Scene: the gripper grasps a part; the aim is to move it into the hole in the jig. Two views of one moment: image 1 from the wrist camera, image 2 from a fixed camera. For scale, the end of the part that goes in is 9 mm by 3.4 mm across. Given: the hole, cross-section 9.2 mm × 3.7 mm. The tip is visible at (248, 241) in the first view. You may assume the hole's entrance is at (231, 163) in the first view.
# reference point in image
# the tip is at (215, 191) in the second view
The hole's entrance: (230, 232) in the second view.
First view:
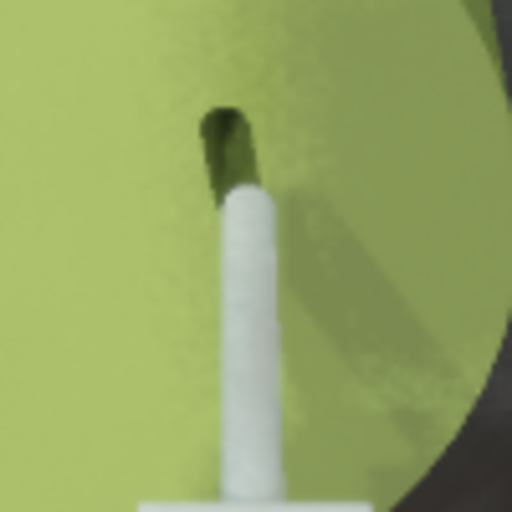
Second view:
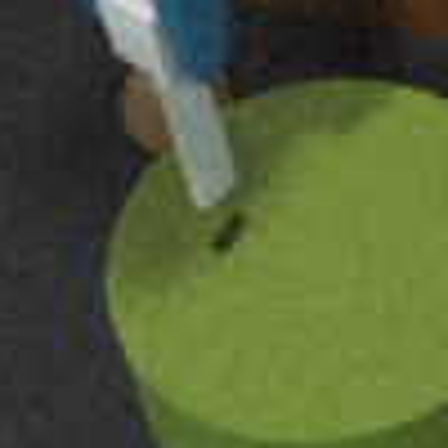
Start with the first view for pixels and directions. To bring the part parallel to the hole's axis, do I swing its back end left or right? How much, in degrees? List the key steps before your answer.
Tip at (248, 241)
30 mm back along its center line: (252, 493)
If it were straight, that would be at (247, 493)
The difference has a component of 5.5 px right
At about 16.94 px/mm, that's 5.5 / 16.94 = 0.3 mm
Its back end leans asin(0.3 / 30) = 1° that way, so its tip points left
=> Left, 1 degree
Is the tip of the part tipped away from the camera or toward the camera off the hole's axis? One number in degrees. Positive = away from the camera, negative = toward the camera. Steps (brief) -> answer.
If it were straight, the part would be seen about 30° from end-on
It's seen about 30° from end-on
Its back end leans 30 - 30 = 0°
=> 0
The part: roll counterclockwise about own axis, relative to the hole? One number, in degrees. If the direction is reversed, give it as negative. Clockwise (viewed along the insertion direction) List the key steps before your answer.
Across its tip, its midline runs from (223, 241) to (273, 240)
Matched to the hole, that would run from (224, 244) to (273, 237)
So it's rolled about 10° clockwise
=> -10
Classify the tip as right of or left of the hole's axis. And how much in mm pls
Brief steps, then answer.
Tip at (248, 241), hole at (231, 163)
Gap along the axis ≈ 10.7 mm
Pushed straight in, it lands at (248, 167)
Its miss has a component of 17.3 px right
Scale that way ≈ 13.83 px/mm
Offset = 17.3 / 13.83 = 1.3 mm
=> Right, 1.3 mm
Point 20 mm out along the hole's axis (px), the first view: (229, 306)
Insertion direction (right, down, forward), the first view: [0.00, -0.54, 0.84]
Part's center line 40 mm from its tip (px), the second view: (169, 44)
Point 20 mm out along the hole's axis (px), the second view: (209, 164)
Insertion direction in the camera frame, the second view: [0.07, 0.57, 0.82]
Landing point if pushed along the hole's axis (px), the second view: (226, 227)
